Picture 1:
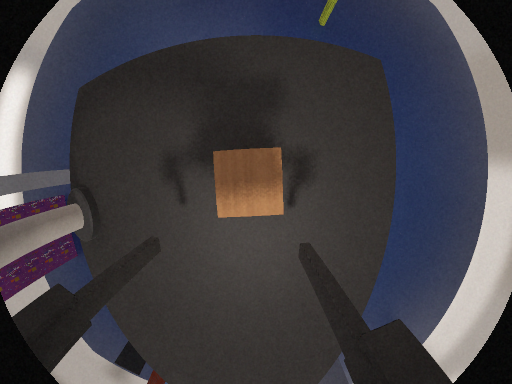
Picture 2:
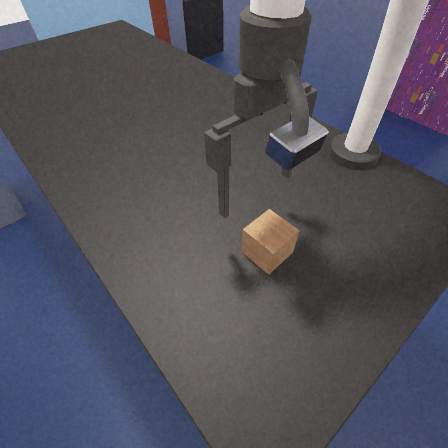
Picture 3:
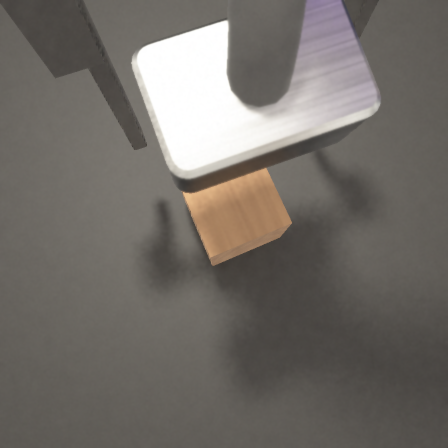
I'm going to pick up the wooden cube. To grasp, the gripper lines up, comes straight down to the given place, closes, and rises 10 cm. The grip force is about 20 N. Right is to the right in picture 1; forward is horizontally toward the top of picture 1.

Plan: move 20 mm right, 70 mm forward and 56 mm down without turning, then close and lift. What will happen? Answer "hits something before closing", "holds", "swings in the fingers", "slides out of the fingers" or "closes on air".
holds
